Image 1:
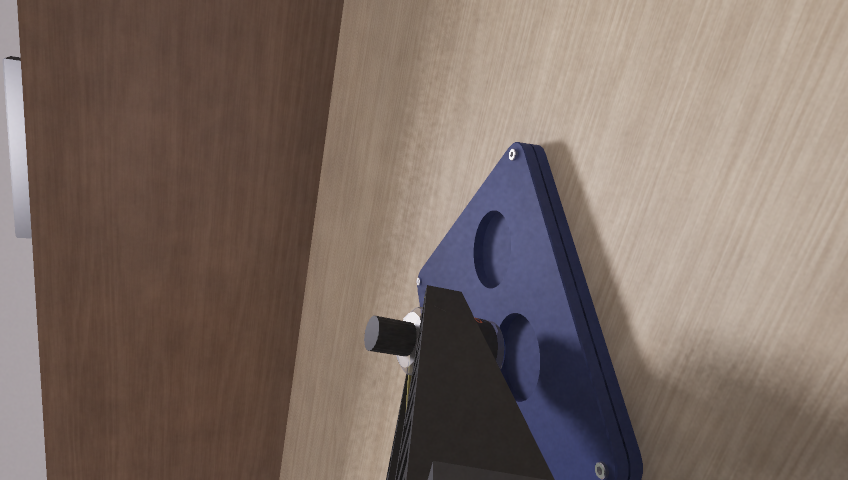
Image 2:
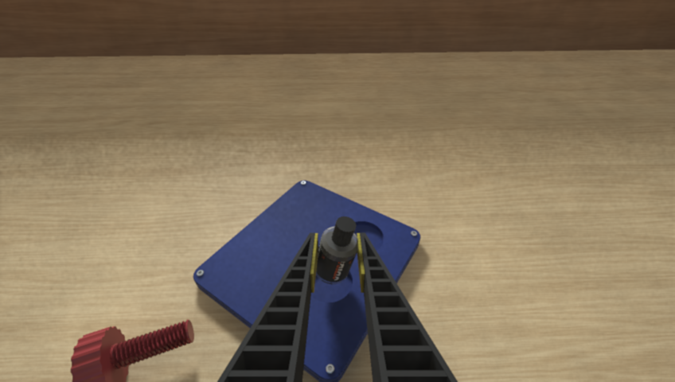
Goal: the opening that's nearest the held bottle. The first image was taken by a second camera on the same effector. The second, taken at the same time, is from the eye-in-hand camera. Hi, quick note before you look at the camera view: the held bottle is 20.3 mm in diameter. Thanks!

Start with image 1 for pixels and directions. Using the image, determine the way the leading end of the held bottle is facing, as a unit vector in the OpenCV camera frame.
[0.86, 0.23, 0.45]
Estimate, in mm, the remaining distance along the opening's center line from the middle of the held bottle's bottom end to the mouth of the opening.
9.6 mm
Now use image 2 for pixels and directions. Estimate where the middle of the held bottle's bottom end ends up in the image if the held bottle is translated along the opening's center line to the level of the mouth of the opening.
(330, 279)
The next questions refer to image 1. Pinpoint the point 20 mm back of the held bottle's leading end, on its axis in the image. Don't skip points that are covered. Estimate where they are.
(436, 344)
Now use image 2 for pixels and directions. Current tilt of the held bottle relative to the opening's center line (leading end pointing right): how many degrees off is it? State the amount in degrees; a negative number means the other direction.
-11
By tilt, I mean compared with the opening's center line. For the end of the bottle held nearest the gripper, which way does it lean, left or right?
right
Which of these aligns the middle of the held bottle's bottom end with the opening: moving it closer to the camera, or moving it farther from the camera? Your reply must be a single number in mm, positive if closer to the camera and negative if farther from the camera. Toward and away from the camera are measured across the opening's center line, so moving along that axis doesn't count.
0.6
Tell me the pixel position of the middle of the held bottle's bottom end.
(330, 270)
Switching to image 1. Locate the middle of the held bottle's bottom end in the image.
(489, 353)
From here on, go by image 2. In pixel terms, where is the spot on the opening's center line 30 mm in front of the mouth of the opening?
(327, 249)
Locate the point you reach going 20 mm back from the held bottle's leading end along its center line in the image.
(337, 250)
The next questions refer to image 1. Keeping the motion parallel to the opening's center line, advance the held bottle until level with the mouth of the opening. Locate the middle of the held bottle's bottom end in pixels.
(515, 352)
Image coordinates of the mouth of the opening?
(515, 356)
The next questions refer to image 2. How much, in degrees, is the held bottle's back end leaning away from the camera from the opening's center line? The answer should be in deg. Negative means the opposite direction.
-1
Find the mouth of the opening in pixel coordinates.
(329, 280)
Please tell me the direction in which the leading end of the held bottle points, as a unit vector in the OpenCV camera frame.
[-0.20, 0.72, 0.66]
